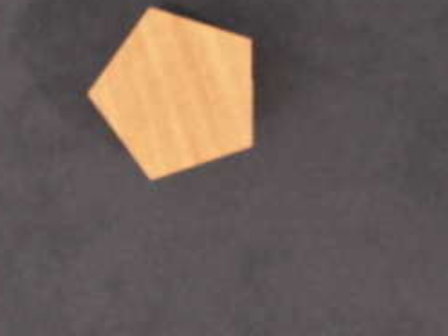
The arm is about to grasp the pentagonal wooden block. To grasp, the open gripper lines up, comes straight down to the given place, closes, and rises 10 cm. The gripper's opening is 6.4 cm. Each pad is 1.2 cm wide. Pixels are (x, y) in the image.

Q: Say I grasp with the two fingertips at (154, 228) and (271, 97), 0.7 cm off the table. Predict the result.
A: A finger catches its edge, and pushes it aside.
